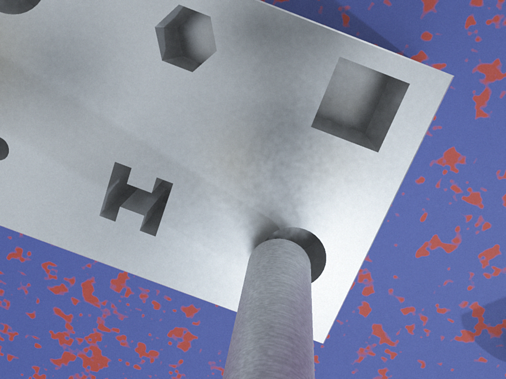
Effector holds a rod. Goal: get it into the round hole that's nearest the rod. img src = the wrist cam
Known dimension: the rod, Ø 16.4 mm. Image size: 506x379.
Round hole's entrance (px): (292, 258)
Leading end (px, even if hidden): (279, 265)
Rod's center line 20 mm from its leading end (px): (275, 306)
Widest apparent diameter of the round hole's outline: 67 px
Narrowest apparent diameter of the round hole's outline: 61 px
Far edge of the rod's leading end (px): (278, 289)
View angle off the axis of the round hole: 24.9°
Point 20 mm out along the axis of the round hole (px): (292, 294)
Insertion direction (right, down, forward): [0.08, -0.30, 0.95]
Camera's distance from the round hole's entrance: 13.8 cm
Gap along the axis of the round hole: 4.2 mm
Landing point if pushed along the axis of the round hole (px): (279, 258)
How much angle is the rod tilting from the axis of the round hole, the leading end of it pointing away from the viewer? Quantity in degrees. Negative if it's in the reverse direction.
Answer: -1.5
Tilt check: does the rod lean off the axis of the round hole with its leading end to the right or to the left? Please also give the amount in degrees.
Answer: 0.9° right
